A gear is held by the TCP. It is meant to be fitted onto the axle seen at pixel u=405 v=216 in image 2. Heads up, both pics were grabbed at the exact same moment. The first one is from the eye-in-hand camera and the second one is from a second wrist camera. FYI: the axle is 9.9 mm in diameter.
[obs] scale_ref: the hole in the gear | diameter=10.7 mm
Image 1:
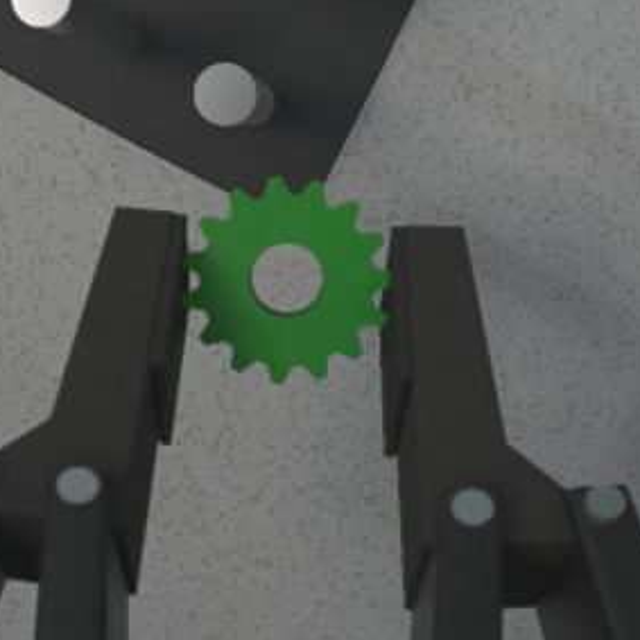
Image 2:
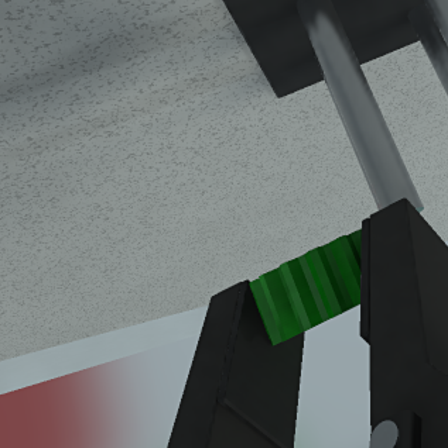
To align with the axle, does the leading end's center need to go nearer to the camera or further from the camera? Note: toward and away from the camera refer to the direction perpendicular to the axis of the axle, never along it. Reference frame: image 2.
Further

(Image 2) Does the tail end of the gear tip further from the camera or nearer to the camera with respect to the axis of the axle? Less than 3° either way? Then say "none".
Further

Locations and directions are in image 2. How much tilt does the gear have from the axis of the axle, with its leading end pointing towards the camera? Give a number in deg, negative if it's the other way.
+7

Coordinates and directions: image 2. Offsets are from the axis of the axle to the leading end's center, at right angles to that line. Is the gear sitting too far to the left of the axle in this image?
Yes
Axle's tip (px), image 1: (225, 94)
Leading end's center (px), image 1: (287, 277)
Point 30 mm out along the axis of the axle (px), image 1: (203, 87)
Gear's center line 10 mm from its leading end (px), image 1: (287, 280)
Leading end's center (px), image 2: (316, 253)
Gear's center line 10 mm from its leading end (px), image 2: (335, 299)
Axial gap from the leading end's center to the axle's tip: 0.33 cm
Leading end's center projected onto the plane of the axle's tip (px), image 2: (311, 238)
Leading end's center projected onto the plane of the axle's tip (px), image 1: (287, 274)

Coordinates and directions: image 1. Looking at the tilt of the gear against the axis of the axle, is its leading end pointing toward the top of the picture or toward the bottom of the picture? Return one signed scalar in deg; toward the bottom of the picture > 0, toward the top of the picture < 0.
+7

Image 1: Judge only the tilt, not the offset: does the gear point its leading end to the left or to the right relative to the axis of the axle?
Left
